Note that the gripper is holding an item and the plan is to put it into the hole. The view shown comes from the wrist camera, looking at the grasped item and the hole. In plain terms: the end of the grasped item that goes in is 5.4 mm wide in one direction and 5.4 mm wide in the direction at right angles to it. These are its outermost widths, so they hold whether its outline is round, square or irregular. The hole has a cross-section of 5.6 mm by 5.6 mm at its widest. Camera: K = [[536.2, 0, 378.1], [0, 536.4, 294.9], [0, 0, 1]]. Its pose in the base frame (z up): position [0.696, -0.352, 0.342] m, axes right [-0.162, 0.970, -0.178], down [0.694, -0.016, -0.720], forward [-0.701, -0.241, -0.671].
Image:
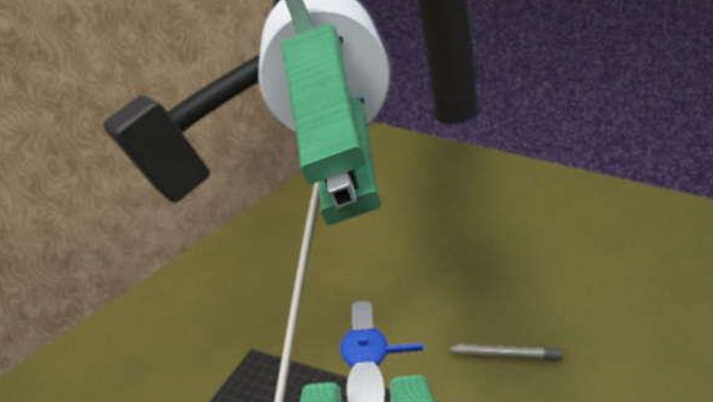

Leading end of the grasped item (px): (362, 305)
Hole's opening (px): (342, 196)
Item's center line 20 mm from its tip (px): (364, 356)
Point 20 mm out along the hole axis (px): (346, 225)
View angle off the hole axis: 30°
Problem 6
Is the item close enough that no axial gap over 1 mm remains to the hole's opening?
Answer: No
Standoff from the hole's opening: 61.4 mm
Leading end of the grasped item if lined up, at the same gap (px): (357, 303)
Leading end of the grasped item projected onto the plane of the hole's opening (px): (345, 198)
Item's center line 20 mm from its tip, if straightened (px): (369, 355)
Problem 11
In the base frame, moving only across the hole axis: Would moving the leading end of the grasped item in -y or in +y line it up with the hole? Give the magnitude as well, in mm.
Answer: 1.0 mm -y
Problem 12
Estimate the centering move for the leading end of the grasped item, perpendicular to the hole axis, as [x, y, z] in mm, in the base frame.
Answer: [0.3, -1.0, 0.8]
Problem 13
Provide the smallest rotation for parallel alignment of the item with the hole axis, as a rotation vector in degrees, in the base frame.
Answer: [0, 0, 4]
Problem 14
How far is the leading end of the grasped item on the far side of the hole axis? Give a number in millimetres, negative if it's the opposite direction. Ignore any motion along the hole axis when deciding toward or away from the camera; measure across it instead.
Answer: +0.7
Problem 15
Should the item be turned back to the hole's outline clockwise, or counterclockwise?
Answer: counterclockwise
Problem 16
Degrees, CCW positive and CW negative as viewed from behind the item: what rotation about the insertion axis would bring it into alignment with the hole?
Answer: 14°
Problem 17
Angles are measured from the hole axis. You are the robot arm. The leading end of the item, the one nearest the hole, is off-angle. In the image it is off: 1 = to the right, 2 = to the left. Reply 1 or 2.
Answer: 1
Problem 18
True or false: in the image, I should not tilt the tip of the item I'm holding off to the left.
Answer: False
